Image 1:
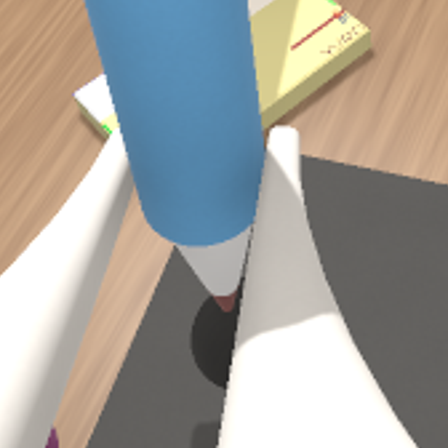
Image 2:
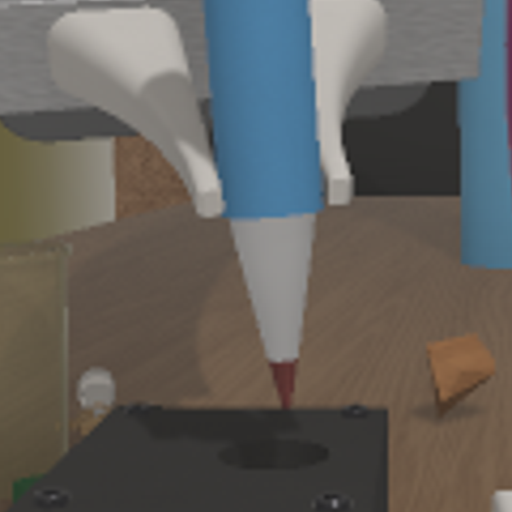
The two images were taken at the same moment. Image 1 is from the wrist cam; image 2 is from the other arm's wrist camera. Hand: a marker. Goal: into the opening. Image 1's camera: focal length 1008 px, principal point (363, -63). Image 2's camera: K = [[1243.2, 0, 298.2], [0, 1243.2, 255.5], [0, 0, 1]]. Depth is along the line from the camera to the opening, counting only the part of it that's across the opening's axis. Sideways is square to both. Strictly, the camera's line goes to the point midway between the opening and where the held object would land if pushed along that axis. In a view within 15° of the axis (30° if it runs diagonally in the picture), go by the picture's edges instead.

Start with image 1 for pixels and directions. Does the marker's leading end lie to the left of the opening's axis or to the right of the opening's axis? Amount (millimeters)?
Left, 1.9 mm
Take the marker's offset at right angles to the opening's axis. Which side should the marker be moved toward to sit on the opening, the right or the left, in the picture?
right
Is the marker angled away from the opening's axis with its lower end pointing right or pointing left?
Left
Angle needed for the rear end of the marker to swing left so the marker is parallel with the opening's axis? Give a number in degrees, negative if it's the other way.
4
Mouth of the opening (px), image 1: (249, 331)
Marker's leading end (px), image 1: (227, 306)
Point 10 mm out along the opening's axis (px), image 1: (239, 302)
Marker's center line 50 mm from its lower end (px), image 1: (187, 98)
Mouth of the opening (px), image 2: (273, 454)
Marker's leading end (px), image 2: (286, 405)
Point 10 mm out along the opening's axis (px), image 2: (272, 393)
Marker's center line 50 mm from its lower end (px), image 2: (263, 91)
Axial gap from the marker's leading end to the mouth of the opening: 7.9 mm
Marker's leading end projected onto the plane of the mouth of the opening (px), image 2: (287, 453)
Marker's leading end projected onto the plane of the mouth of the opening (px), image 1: (235, 330)
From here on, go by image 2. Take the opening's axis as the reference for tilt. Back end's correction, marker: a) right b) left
a
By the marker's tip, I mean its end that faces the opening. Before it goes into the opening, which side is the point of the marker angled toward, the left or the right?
It's angled toward the right.
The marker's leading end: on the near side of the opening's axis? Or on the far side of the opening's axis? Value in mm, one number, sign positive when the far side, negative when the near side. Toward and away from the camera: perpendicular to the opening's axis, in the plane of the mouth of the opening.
0.0
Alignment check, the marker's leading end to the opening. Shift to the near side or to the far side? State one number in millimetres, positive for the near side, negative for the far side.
0.0
